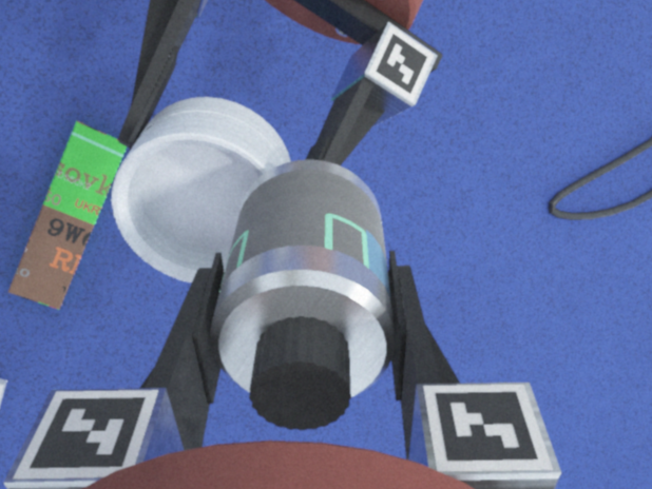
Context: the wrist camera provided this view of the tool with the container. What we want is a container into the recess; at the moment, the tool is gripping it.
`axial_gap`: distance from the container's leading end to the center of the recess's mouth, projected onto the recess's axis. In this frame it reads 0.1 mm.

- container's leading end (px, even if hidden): (311, 221)
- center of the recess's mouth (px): (200, 216)
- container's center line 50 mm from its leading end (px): (302, 353)
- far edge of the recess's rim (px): (192, 274)
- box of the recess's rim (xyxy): [125, 148, 273, 275]
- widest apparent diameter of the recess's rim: 152 px
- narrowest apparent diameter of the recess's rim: 123 px
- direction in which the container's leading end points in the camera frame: [-0.02, -0.62, 0.78]
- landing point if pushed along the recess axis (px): (311, 221)
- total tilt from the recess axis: 0°
